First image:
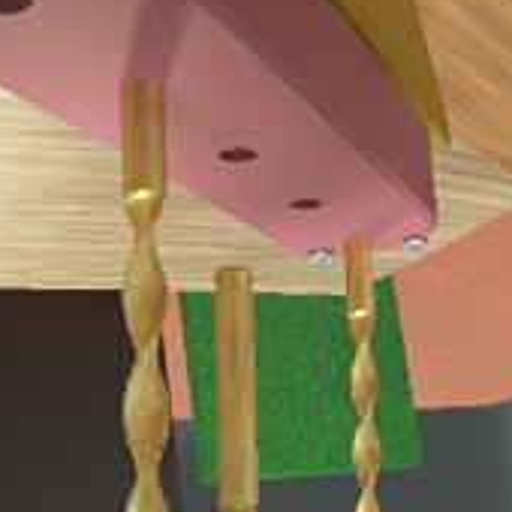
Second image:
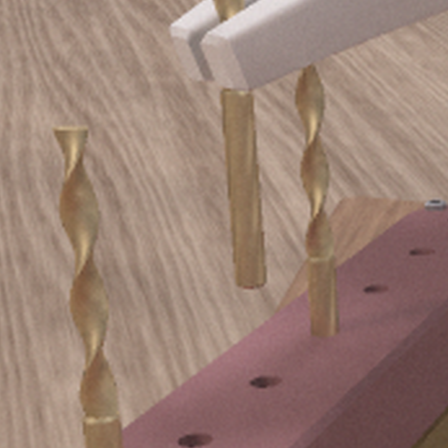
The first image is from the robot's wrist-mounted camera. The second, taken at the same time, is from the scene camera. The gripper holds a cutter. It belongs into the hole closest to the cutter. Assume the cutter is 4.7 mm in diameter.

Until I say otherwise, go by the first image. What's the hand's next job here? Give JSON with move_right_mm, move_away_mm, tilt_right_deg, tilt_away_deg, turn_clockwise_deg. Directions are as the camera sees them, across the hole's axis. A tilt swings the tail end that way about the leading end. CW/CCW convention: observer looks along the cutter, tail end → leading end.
{"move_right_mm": 1.2, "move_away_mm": -0.3, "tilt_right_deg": 0, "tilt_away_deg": 0, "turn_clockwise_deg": 0}
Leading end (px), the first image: (233, 269)
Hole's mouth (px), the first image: (238, 155)
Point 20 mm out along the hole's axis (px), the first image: (244, 308)
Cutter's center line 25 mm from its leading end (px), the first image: (237, 473)
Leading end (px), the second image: (251, 284)
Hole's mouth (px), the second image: (265, 381)
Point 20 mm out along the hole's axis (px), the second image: (255, 253)
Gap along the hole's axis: 15.0 mm
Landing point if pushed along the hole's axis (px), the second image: (259, 380)
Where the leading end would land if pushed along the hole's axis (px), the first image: (228, 156)
